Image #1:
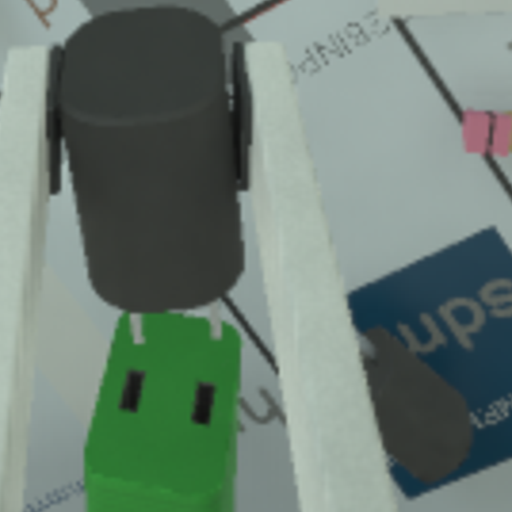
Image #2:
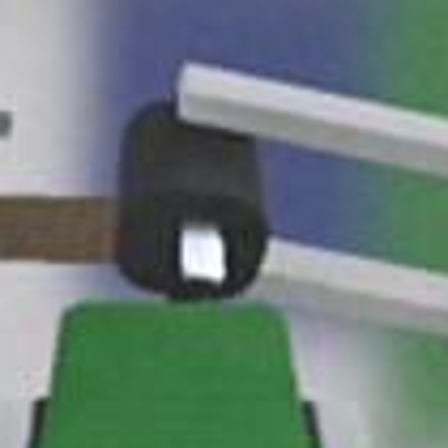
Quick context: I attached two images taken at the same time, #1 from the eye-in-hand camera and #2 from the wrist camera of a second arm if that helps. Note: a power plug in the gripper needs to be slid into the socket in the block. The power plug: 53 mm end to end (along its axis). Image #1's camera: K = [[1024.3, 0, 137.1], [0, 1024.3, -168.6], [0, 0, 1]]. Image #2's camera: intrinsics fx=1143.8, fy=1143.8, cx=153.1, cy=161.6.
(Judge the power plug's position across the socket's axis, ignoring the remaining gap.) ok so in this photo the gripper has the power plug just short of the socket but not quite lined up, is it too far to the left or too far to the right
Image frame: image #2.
too far to the right
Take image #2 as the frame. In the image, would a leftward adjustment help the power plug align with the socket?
Yes
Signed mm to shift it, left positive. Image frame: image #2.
3.2 mm
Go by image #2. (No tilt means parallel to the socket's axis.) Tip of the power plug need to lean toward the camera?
Yes
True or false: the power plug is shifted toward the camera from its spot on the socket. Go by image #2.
False
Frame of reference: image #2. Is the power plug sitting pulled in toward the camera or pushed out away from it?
Pushed out away from the camera, 2.4 mm.
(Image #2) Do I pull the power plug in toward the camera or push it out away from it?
Pull it in toward the camera, 2.4 mm.
